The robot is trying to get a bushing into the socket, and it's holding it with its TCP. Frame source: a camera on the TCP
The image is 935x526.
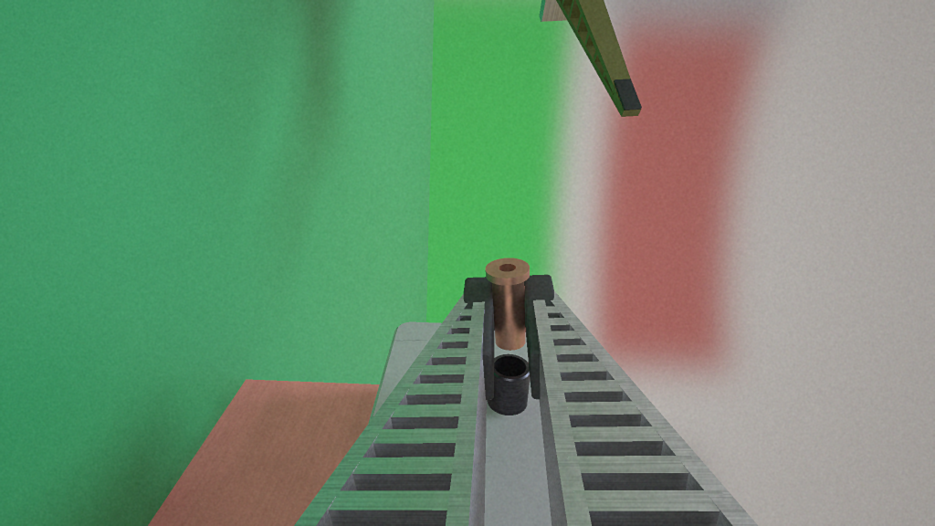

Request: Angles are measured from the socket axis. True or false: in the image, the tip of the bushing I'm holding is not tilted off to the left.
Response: True
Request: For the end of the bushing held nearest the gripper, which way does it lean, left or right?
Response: left
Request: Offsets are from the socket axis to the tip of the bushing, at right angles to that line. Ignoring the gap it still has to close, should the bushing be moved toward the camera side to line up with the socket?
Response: Yes
